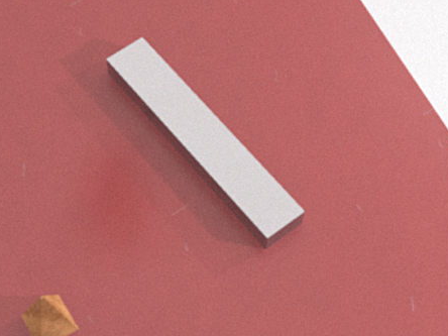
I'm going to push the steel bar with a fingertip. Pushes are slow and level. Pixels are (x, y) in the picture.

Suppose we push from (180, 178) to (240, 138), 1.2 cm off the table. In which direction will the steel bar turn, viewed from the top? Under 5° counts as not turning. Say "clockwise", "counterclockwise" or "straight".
counterclockwise
